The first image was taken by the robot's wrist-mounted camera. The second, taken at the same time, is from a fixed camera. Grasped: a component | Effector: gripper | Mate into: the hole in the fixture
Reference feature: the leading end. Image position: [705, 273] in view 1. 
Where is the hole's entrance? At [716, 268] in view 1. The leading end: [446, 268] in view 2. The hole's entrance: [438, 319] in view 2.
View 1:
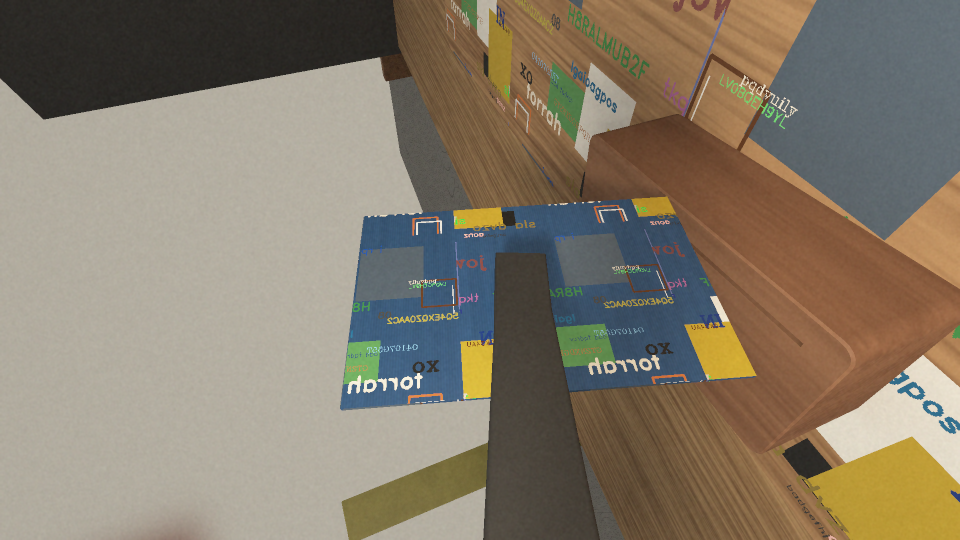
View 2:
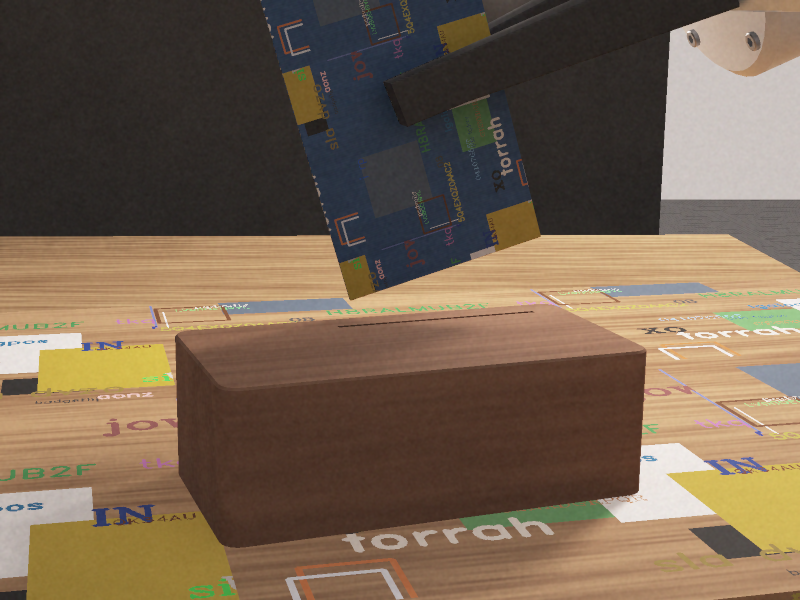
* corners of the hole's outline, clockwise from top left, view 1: [656, 211], [799, 340], [796, 343], [655, 215]
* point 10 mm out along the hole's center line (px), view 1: [686, 278]
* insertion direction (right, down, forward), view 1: [0.93, -0.29, 0.21]
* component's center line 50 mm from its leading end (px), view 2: [396, 84]
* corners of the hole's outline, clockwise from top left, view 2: [341, 325], [528, 311], [531, 312], [342, 327]
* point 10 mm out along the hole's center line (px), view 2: [439, 281]
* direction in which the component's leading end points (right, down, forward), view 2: [0.26, 0.92, 0.29]
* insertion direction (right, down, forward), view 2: [-0.01, 0.98, 0.22]
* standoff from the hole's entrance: 0.012 m
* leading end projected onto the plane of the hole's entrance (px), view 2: [445, 310]
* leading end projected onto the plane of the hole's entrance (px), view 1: [742, 260]
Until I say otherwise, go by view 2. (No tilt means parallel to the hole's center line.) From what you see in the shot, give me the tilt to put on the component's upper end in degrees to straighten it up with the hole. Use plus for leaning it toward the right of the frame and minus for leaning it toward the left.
16°
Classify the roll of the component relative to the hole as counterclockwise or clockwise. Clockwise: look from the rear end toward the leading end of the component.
clockwise
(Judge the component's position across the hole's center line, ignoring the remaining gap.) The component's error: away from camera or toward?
Away from the camera.
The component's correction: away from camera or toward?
Toward the camera.
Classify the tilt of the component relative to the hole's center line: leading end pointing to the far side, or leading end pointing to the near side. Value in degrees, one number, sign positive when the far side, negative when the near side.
+5
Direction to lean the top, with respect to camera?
Away from the camera.
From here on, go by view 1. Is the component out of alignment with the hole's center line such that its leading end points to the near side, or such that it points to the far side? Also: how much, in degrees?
near side, 8 degrees
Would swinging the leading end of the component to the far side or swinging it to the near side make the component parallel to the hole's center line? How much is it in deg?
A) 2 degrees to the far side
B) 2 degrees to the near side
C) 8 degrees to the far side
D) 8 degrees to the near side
C
